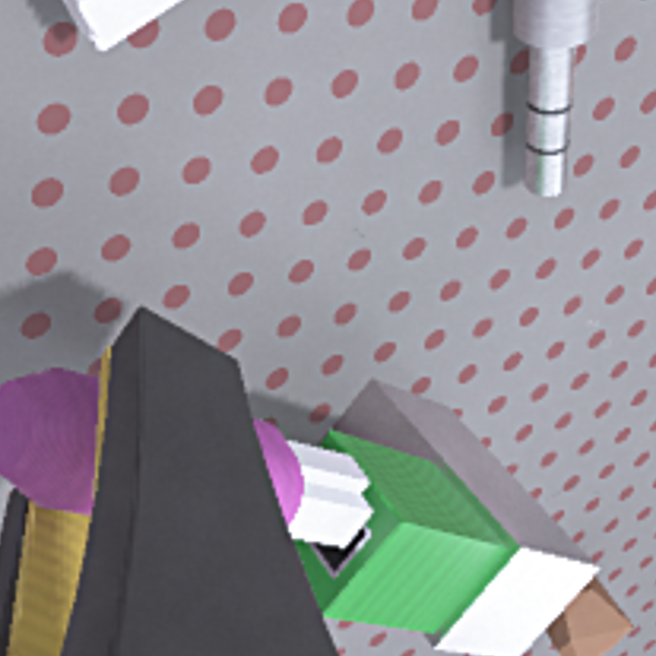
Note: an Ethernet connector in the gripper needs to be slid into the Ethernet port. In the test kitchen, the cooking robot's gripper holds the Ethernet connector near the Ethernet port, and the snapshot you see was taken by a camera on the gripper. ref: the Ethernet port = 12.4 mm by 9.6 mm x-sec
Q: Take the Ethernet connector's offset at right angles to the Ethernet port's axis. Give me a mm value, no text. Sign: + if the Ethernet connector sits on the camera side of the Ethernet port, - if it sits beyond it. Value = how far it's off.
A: 1.8
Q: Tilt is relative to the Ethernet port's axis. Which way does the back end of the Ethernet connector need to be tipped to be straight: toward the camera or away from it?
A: The back end needs to be tipped toward the camera.
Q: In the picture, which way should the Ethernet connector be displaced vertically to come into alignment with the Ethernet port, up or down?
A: Down
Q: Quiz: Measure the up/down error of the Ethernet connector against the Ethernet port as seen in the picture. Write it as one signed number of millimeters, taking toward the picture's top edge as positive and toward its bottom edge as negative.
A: +3.3 mm
